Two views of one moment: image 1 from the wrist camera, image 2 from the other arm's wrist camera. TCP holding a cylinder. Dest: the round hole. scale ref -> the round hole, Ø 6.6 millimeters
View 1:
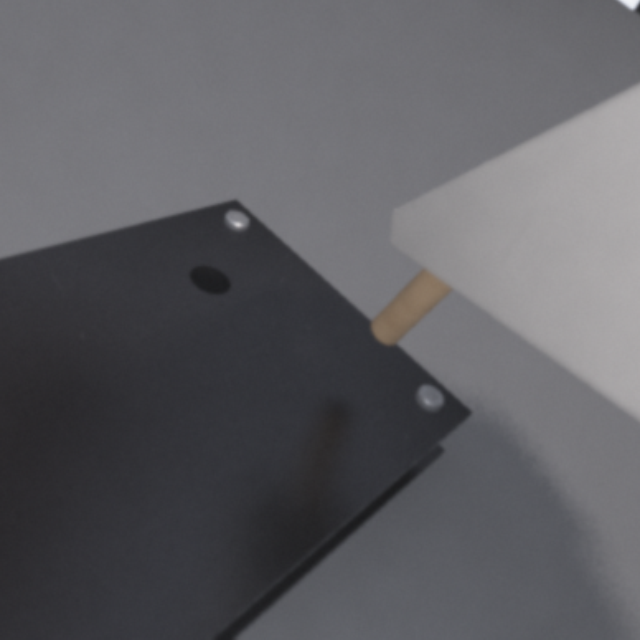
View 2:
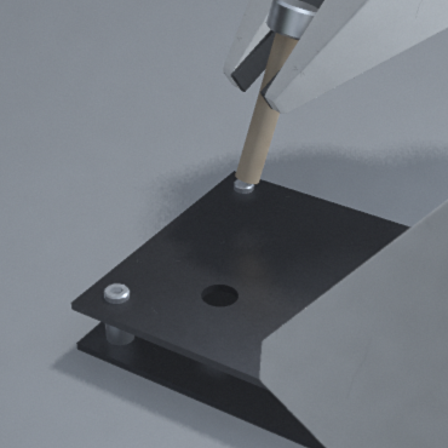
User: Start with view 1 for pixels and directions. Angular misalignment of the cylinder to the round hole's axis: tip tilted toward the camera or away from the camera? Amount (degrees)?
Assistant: away, 13°
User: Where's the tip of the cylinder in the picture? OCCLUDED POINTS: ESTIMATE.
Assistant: (385, 330)
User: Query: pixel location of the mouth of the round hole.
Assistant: (210, 280)
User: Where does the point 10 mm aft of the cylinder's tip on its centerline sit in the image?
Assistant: (422, 293)
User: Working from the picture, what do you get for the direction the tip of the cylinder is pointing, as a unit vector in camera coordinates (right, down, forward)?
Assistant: [-0.45, 0.60, 0.66]
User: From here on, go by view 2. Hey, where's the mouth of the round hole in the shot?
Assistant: (219, 295)
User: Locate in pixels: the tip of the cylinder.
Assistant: (247, 178)
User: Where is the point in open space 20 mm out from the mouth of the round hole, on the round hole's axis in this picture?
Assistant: (221, 195)
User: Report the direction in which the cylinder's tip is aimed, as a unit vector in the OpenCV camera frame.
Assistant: [-0.30, 0.81, 0.51]
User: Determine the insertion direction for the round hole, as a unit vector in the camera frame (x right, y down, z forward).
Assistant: [-0.07, 0.76, 0.65]
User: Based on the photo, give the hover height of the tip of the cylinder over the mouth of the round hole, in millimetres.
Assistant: 8.6 mm
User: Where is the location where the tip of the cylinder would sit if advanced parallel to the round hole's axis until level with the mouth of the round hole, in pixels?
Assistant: (245, 216)
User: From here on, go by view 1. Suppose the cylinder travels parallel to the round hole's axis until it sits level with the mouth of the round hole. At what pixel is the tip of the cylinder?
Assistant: (361, 371)
